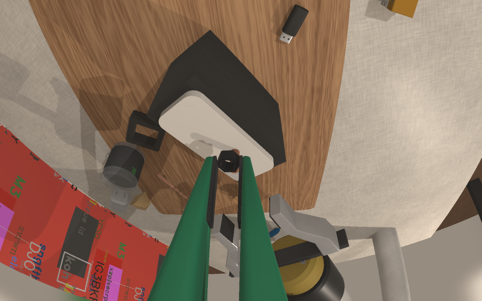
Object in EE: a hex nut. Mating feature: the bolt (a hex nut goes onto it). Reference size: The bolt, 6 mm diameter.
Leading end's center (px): [229, 157]
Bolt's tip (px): [234, 170]
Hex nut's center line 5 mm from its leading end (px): [227, 165]
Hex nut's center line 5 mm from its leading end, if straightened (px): [228, 165]
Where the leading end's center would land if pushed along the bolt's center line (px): [230, 136]
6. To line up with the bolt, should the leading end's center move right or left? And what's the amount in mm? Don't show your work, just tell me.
2.8 mm right
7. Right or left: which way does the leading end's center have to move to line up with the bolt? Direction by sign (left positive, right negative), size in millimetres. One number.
-2.8
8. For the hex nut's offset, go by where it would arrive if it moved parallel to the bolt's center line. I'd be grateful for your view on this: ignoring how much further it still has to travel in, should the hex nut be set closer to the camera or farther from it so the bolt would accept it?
farther
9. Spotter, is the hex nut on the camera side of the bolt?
Yes
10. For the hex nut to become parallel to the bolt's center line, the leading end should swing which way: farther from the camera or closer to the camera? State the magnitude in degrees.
3 degrees closer
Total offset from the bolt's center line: 28.8 mm
